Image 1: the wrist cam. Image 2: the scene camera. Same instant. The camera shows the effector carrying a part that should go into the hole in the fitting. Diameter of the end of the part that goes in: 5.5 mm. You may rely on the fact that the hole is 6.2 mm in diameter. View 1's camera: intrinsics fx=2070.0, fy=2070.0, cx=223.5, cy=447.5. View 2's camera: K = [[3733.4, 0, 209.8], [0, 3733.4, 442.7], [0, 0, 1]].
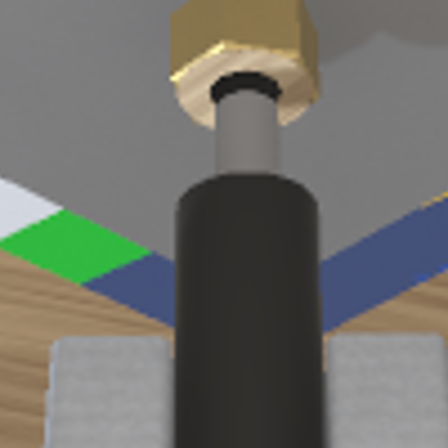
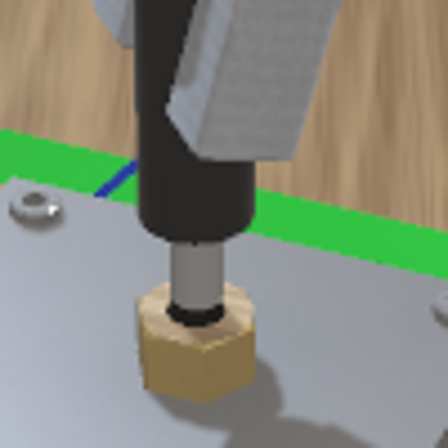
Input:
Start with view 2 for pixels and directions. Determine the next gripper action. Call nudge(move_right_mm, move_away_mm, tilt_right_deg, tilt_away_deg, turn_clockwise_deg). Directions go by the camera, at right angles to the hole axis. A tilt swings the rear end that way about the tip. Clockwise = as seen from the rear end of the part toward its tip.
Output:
nudge(-0.1, 0.1, 0, 0, 0)
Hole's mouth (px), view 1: [245, 92]
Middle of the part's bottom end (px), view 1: [246, 103]
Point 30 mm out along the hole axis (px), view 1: [248, 401]
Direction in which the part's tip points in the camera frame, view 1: [0.00, -0.89, 0.45]
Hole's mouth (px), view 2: [196, 310]
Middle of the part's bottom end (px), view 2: [196, 300]
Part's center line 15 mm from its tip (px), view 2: [196, 178]
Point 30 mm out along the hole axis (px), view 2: [195, 60]
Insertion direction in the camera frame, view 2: [0.00, 0.79, 0.61]
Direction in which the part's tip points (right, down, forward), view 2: [0.00, 0.79, 0.61]
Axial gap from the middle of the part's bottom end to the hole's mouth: 1.2 mm
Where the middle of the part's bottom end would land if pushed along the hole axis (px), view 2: [197, 310]
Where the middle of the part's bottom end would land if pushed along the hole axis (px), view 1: [246, 91]
